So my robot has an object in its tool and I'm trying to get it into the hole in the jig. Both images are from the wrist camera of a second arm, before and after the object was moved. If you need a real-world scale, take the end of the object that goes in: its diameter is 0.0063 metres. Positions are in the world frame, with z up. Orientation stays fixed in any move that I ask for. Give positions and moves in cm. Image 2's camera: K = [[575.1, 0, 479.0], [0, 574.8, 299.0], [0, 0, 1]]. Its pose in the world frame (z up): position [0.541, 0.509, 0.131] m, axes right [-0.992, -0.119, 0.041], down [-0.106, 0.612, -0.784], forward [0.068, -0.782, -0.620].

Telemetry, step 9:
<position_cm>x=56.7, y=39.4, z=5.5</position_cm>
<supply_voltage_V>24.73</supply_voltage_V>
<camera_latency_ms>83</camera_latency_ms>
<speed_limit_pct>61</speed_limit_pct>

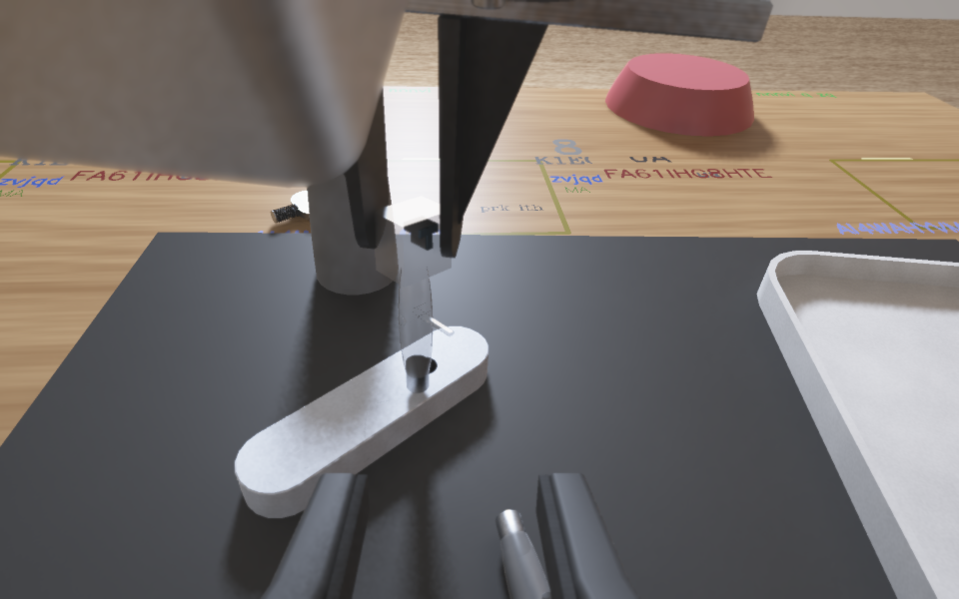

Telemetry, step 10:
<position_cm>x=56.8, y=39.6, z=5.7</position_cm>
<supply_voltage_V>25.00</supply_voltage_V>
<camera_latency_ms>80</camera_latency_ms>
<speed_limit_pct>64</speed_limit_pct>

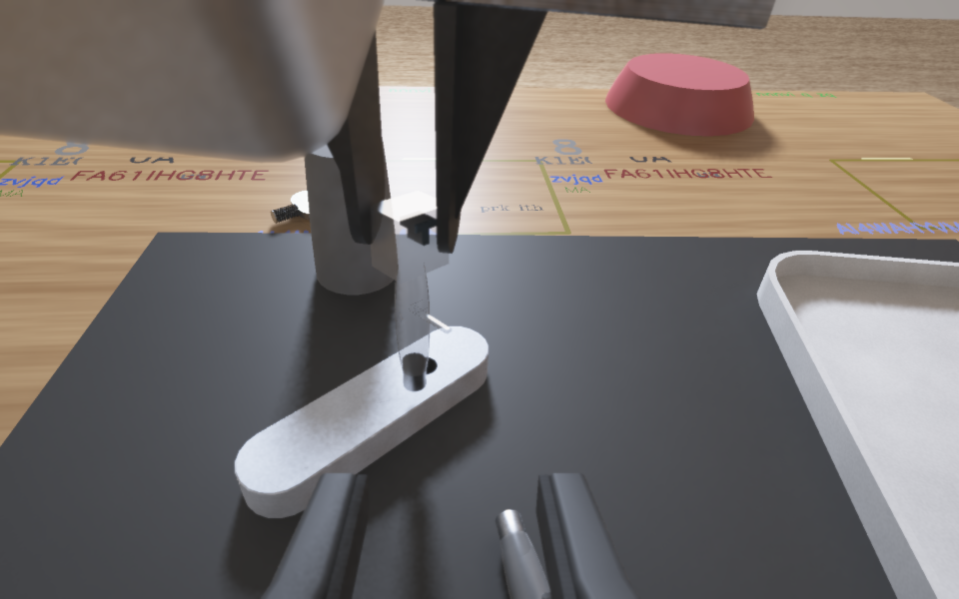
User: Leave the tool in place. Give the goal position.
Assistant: x=56.8, y=39.6, z=5.7
